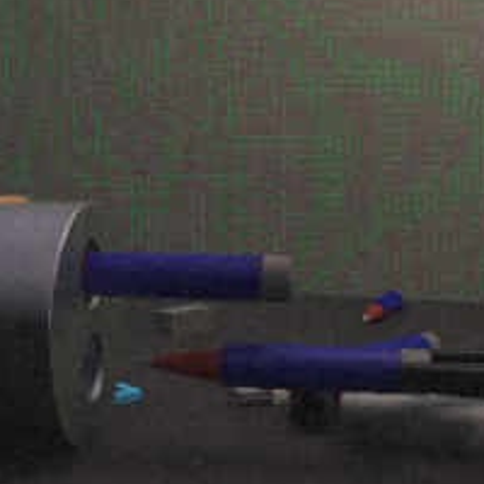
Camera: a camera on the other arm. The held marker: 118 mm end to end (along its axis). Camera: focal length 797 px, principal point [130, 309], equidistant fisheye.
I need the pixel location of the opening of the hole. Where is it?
[93, 367]
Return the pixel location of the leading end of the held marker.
[132, 360]
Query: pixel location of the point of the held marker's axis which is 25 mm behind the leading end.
[193, 363]
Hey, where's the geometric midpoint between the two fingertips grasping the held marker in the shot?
[394, 368]
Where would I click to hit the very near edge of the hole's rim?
[84, 366]
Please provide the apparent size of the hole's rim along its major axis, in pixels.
60
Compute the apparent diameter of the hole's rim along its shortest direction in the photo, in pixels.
18
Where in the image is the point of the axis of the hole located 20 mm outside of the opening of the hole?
[140, 369]
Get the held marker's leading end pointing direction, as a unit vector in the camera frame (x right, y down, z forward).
[-0.97, -0.03, 0.25]
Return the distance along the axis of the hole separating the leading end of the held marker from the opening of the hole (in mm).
16.4
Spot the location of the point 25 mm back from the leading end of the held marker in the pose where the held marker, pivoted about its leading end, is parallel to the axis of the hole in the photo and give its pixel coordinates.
[192, 363]
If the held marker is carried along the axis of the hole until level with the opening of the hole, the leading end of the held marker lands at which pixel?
[93, 358]
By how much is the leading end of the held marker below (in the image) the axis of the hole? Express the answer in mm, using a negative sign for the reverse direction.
-3.4
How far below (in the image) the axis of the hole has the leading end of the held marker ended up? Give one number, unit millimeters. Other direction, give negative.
-3.4
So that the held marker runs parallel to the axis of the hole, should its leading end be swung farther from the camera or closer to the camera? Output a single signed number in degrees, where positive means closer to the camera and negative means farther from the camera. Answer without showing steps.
-0.1
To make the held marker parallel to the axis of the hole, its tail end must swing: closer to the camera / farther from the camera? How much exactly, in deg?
0.1° closer
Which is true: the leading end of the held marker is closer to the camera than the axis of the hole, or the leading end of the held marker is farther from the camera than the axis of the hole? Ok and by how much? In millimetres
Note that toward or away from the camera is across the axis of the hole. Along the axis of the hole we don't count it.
Unclear from this view: somewhere between 8.0 mm closer and 7.0 mm farther. A closer look or another angle would help.
